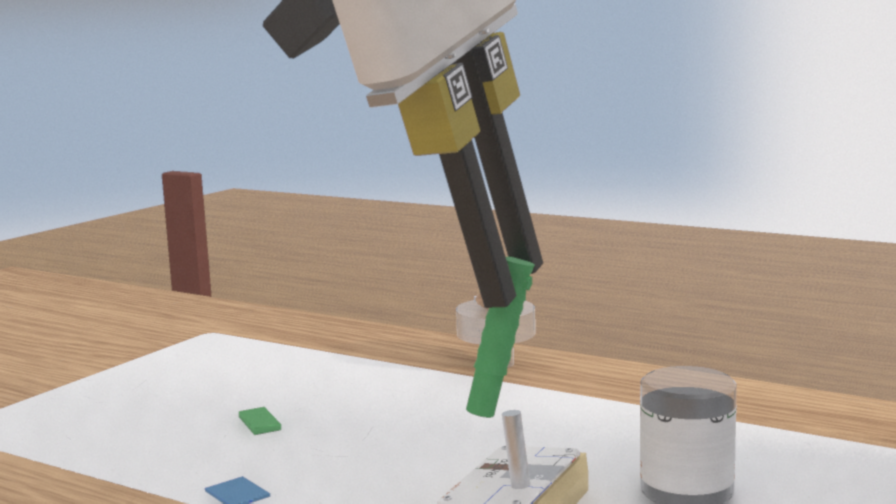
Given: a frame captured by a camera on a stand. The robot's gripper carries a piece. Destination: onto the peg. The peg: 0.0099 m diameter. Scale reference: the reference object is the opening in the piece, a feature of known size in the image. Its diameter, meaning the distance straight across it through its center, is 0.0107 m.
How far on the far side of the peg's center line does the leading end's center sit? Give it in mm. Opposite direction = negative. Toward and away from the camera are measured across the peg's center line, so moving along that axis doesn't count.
-3.5
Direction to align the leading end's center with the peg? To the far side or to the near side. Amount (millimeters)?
Far side, 3.5 mm
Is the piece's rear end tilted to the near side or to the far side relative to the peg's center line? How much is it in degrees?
Far side, 2 degrees
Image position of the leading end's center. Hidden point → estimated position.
[479, 412]
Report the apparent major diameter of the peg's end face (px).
20 px
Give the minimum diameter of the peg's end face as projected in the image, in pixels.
6 px
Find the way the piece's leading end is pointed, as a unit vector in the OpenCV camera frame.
[-0.23, 0.96, 0.14]
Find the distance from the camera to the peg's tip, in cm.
58.9 cm
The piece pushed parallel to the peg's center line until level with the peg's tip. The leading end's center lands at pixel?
[480, 419]
